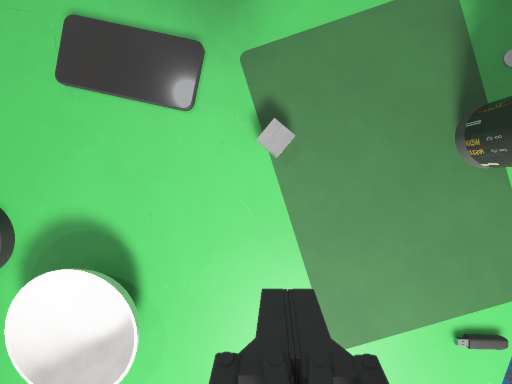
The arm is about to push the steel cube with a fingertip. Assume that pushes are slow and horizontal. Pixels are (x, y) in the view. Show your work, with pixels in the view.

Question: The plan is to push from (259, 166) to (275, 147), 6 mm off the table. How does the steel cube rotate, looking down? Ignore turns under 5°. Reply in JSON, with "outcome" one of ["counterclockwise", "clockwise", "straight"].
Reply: Center of mass: (275, 139)
Looking along the push, its line passes 5 mm right of the center of mass.
Pushing on the right turns it counterclockwise.
Answer: {"outcome": "counterclockwise"}
